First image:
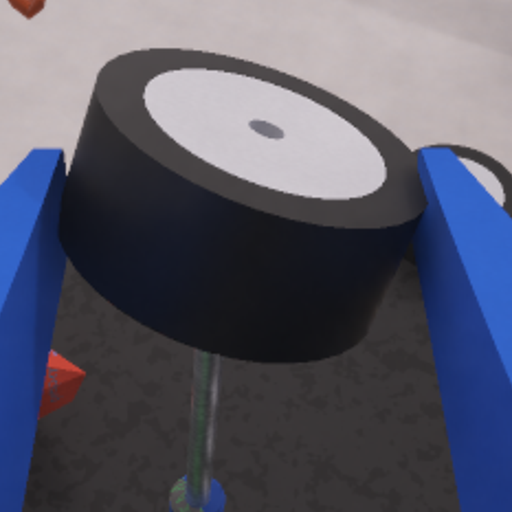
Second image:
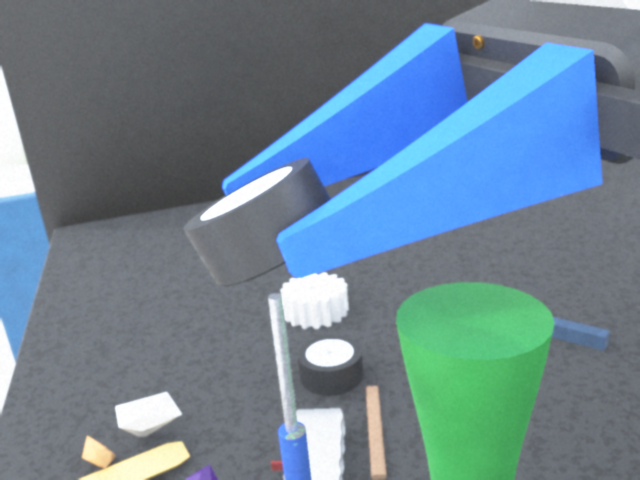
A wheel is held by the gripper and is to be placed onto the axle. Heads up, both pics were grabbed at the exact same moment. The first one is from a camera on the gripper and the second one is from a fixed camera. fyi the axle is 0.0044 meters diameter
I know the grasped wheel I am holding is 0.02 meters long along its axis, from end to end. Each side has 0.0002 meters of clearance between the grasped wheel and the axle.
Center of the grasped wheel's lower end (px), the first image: [216, 260]
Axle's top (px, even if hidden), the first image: [212, 317]
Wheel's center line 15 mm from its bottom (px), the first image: [254, 162]
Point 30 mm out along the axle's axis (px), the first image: [224, 171]
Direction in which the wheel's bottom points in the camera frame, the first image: [-0.32, 0.84, 0.43]
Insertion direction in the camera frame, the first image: [-0.07, 0.69, 0.72]
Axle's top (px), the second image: [275, 296]
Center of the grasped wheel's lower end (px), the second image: [277, 248]
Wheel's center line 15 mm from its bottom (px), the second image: [254, 206]
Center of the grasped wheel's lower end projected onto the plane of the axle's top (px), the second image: [283, 294]
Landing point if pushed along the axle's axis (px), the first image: [210, 333]
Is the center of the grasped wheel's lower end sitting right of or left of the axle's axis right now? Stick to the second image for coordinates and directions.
Right
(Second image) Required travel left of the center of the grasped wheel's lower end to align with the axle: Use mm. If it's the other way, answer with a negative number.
+2.7
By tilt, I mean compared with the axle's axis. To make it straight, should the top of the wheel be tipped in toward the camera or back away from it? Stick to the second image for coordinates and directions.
It should be tipped 8.8 degrees in toward the camera.
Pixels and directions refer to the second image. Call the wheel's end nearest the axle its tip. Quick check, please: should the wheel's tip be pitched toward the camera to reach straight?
No
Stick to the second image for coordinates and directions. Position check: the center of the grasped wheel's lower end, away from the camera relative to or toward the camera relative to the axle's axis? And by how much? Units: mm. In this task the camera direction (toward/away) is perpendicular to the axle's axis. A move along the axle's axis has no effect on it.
Away, 0.8 mm
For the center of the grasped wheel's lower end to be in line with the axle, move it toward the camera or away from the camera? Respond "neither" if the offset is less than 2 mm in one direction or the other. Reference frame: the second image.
neither
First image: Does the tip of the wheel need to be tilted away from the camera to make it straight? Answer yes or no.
yes
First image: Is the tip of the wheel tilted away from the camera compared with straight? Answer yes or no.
no
